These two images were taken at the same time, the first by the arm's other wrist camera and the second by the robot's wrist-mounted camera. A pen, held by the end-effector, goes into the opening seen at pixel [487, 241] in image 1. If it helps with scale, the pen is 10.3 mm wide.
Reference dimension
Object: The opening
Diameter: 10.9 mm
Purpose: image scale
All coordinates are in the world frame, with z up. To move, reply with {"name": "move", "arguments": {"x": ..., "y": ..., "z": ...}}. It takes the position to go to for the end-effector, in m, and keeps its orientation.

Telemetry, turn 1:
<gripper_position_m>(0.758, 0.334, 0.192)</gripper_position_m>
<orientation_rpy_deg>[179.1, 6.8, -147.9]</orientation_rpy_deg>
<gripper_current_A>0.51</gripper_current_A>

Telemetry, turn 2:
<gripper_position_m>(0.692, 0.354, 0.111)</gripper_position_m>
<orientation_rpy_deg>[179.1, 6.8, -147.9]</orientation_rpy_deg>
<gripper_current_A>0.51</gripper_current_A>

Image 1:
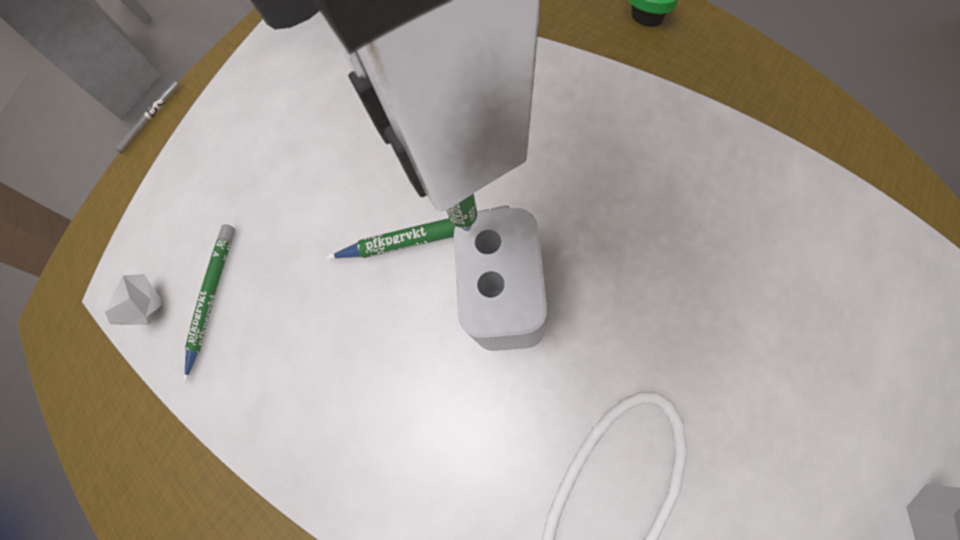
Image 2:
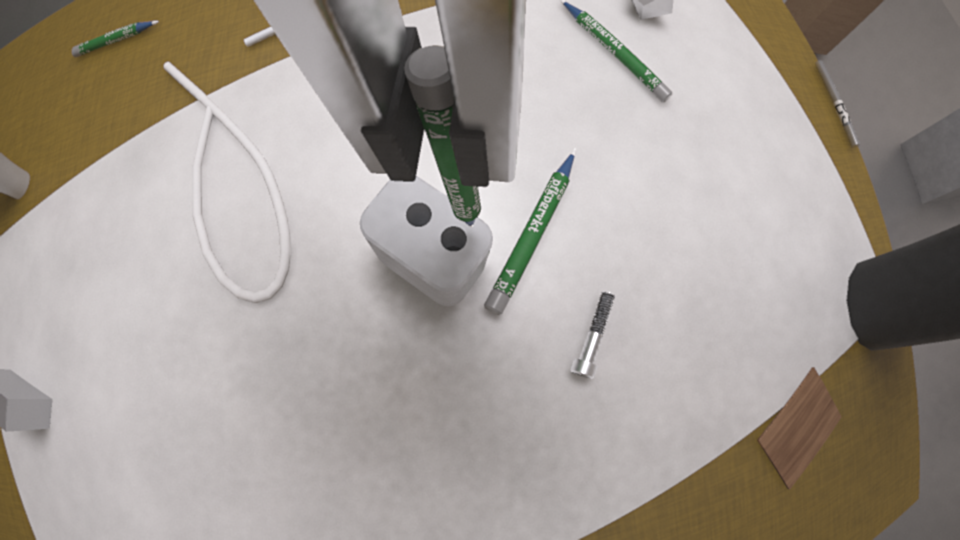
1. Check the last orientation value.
[179.1, 6.8, -147.9]
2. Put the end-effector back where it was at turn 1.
{"name": "move", "arguments": {"x": 0.758, "y": 0.334, "z": 0.192}}
